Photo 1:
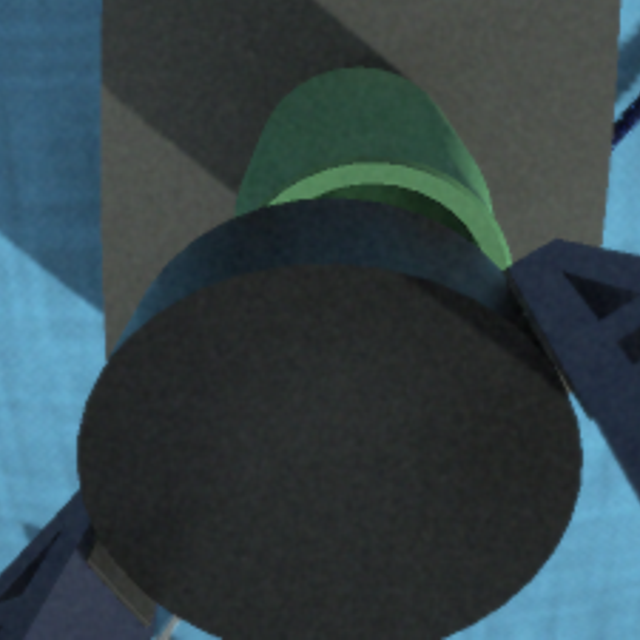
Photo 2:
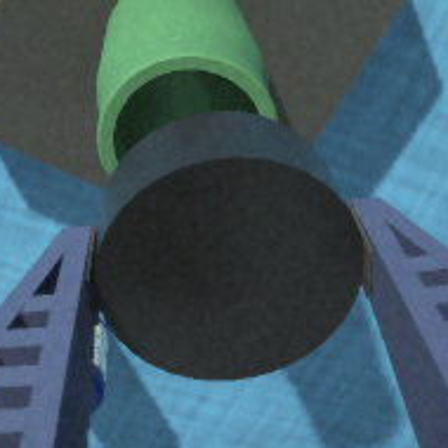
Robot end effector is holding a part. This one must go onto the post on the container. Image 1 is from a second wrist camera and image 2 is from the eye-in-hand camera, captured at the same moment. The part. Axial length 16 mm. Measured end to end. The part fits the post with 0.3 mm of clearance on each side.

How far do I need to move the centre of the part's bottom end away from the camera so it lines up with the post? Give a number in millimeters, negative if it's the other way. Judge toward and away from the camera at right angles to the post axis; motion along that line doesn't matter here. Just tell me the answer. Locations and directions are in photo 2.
-3.2
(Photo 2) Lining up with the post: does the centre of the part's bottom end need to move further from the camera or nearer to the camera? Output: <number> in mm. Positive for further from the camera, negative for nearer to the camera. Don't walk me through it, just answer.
-3.2
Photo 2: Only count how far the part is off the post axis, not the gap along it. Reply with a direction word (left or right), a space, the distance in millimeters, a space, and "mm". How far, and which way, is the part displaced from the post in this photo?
right 3.3 mm
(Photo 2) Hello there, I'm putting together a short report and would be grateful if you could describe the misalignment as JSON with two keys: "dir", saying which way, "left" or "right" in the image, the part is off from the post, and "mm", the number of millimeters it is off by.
{"dir": "right", "mm": 3.3}
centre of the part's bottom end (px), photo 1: [331, 392]
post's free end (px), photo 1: [370, 297]
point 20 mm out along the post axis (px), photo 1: [378, 373]
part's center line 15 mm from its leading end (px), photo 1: [329, 484]
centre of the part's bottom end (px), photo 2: [220, 222]
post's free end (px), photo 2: [188, 141]
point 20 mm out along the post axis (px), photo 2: [195, 191]
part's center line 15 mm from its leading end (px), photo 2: [230, 276]
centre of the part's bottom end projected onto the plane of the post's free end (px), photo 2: [208, 153]
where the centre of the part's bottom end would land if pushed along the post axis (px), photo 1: [332, 291]
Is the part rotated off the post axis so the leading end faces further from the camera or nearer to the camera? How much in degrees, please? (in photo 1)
nearer, 1°
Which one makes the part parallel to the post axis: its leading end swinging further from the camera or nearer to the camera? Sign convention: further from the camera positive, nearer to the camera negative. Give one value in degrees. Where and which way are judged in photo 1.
+1
